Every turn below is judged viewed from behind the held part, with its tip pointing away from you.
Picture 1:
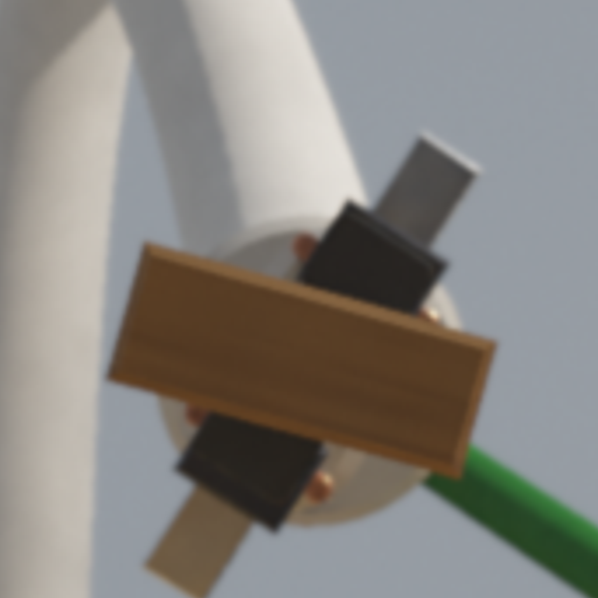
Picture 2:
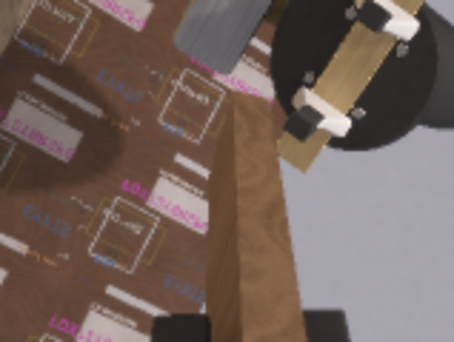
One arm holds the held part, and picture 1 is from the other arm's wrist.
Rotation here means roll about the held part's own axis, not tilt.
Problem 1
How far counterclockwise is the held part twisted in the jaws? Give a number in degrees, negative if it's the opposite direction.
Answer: -17
